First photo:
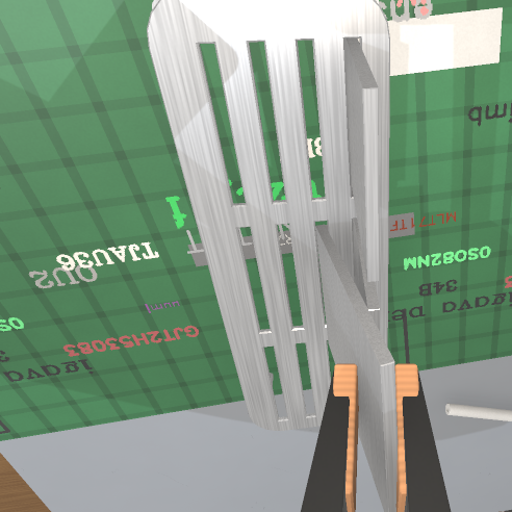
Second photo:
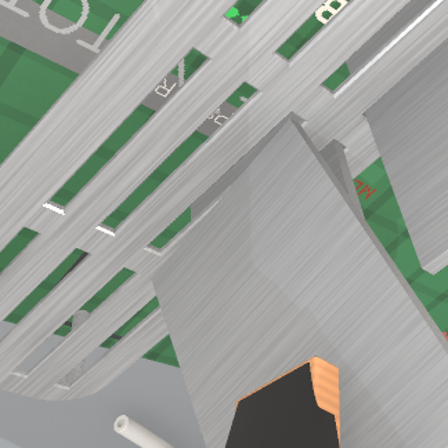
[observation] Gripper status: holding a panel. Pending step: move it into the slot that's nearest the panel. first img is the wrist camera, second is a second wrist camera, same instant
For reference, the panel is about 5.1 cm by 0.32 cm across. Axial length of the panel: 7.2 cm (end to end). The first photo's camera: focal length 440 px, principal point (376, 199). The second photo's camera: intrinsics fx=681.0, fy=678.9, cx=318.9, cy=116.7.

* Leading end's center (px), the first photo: (326, 286)
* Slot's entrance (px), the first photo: (326, 278)
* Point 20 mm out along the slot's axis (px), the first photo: (328, 317)
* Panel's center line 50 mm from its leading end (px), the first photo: (364, 382)
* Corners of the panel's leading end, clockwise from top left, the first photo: (315, 225), (324, 224), (336, 340), (328, 342)
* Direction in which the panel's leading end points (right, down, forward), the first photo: [-0.31, -0.35, 0.89]
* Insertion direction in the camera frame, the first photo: [-0.13, -0.52, 0.84]
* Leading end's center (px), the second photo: (222, 203)
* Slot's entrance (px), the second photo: (221, 188)
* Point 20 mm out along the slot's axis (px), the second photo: (228, 255)
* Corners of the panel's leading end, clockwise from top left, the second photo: (289, 118), (299, 123), (161, 281), (150, 278)
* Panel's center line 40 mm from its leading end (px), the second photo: (292, 348)
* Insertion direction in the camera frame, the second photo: [-0.17, -0.62, 0.76]
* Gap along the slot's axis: 5 mm
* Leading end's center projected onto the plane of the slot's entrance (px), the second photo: (221, 188)
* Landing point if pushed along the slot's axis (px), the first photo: (326, 278)

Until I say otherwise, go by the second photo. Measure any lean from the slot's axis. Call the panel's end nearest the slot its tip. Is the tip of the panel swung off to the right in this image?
No.

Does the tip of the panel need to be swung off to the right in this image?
Yes.

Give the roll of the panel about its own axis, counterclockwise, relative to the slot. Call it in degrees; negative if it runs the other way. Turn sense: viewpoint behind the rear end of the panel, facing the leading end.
0

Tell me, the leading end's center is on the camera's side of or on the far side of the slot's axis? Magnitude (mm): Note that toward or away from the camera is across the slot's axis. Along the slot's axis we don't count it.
0 mm
